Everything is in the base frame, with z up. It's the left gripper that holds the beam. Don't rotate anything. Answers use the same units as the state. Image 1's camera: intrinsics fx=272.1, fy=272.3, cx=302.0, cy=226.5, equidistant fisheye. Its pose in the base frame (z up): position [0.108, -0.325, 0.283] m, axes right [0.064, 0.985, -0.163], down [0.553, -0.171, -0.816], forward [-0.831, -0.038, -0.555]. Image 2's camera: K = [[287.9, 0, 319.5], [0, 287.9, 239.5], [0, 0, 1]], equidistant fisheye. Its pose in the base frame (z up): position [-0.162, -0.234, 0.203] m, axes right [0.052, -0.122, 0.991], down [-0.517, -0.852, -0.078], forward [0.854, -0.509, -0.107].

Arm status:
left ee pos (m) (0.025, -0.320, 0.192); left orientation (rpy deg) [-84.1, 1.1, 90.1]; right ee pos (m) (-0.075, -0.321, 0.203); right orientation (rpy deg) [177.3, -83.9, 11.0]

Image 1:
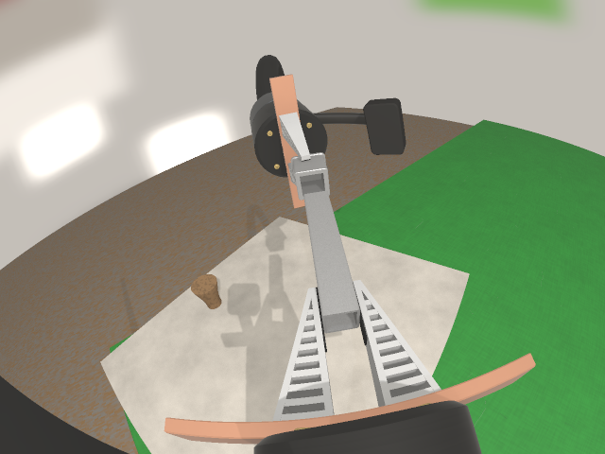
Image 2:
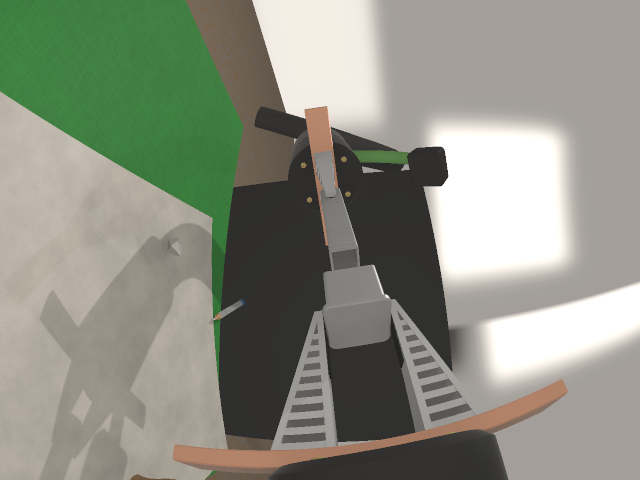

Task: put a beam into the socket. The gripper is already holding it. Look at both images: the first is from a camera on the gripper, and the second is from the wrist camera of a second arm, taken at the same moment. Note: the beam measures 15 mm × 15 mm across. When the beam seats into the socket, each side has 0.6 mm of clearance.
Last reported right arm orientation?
[177.3, -83.9, 11.0]
